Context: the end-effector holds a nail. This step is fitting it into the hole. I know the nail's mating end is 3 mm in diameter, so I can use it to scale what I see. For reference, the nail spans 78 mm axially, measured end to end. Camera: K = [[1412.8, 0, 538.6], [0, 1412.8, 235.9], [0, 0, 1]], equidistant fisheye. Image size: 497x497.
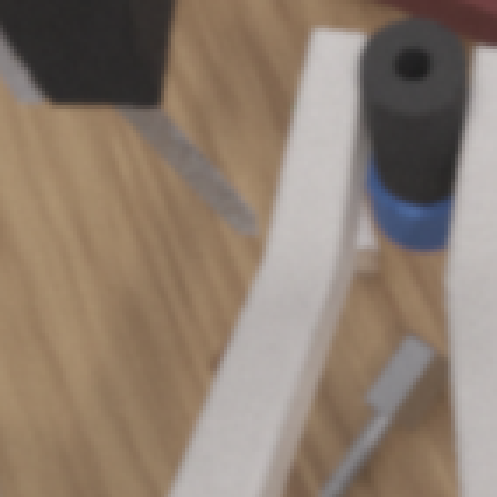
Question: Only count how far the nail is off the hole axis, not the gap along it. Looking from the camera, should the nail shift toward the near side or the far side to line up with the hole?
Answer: Far side
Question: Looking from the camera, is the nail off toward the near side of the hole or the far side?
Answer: Near side
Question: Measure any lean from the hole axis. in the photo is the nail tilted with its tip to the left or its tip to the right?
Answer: right
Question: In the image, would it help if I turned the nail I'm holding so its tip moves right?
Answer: No
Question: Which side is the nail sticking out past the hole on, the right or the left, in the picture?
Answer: left
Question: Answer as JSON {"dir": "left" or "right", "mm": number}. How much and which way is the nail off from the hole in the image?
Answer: {"dir": "left", "mm": 21.4}
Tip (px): (256, 232)
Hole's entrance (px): (413, 64)
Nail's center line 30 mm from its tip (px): (158, 129)
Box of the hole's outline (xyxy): [393, 47, 432, 81]
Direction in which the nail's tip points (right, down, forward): [0.11, 0.30, 0.95]
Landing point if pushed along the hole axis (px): (259, 240)
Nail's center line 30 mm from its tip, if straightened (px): (206, 113)
